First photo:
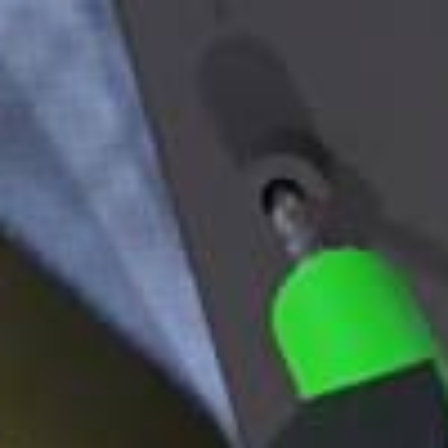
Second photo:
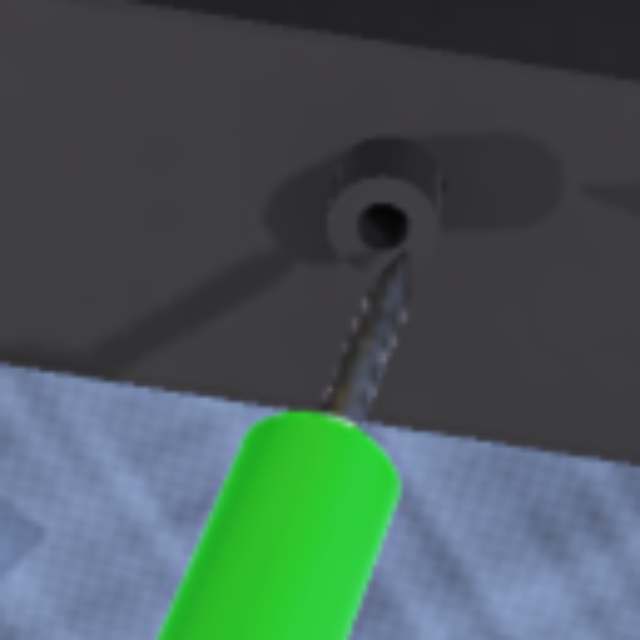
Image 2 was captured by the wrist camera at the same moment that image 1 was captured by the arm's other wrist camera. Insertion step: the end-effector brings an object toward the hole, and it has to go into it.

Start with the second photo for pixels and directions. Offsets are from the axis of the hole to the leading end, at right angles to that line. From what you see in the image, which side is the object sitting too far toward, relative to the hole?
The right

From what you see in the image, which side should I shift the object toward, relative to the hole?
The left

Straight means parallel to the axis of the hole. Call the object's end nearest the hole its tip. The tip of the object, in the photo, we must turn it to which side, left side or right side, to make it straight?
left

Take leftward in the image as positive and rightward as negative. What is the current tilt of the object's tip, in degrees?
-11°

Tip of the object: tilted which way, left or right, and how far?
11° to the right

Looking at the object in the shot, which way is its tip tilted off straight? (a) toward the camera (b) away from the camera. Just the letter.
a
